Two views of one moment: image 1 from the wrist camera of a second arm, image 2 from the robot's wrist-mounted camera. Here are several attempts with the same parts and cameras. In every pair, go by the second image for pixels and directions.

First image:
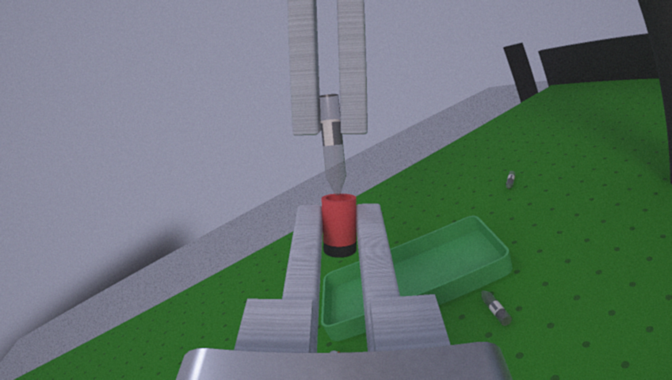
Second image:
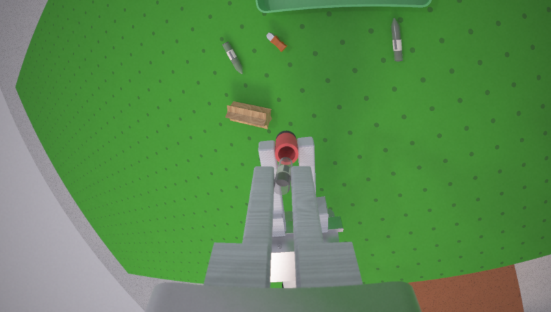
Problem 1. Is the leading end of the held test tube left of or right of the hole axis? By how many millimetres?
left, 0.3 mm

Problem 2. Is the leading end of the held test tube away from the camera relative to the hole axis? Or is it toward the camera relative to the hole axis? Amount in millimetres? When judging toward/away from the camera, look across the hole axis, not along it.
away, 3.5 mm

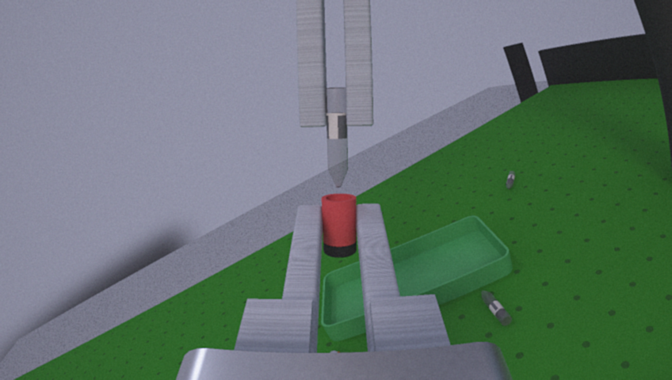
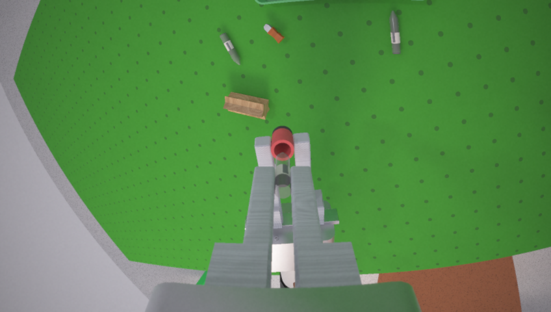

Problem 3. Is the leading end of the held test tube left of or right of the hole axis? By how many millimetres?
0.0 mm

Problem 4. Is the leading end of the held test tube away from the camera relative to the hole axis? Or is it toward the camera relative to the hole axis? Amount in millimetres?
0.0 mm

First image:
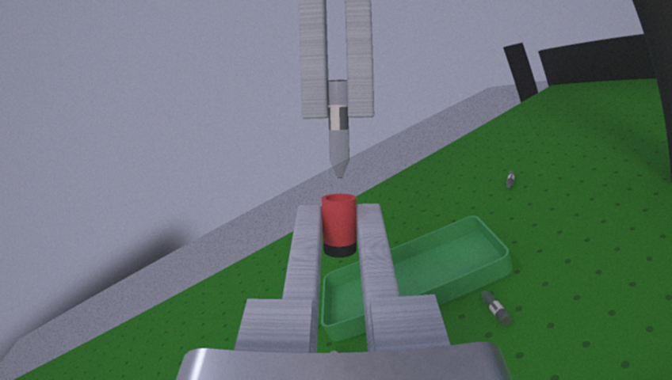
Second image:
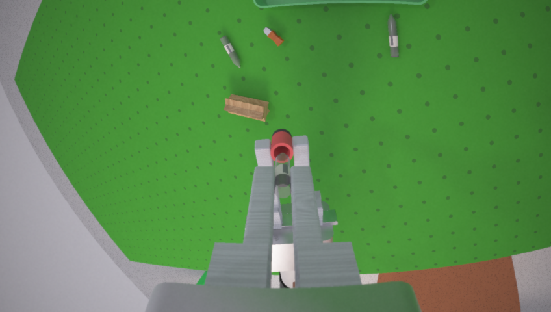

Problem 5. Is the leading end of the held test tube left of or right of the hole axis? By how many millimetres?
right, 0.6 mm

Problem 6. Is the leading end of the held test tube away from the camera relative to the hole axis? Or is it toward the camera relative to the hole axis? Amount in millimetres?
toward, 4.0 mm
